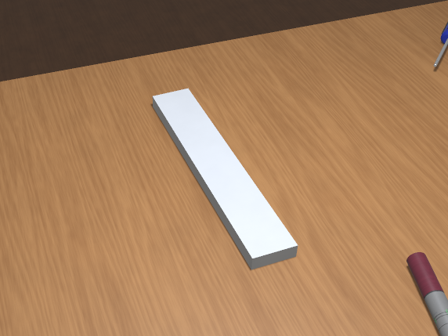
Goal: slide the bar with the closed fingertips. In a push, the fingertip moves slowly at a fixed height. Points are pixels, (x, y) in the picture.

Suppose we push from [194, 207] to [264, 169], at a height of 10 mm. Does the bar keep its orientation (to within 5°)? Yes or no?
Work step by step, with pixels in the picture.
In the picture, it goes mostly right.
The center of mass is at [215, 166].
The push's line passes below the center of mass.
Pushing right, below the center of mass, turns it counterclockwise.
Answer: No
